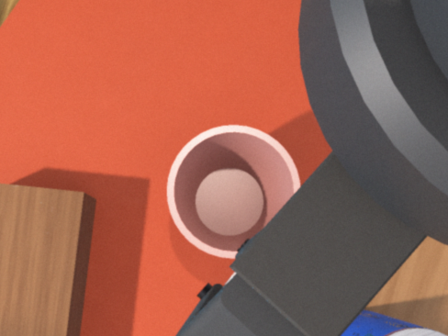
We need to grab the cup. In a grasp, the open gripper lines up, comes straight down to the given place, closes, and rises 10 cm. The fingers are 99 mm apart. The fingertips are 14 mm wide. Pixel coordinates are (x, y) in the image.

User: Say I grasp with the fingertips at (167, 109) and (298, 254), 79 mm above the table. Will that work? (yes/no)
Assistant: no
